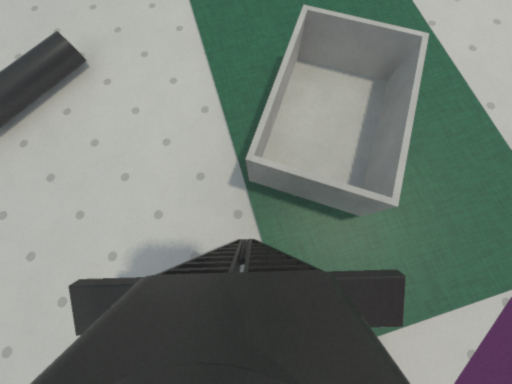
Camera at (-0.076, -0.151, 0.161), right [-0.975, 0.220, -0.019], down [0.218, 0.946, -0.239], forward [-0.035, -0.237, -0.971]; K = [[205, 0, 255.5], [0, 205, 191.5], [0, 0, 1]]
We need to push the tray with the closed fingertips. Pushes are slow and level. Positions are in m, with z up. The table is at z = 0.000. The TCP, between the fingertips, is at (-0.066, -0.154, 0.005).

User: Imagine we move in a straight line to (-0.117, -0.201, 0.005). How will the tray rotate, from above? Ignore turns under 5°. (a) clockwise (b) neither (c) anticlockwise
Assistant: b

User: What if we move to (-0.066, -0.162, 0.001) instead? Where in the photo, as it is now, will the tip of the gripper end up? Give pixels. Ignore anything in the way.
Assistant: (244, 230)
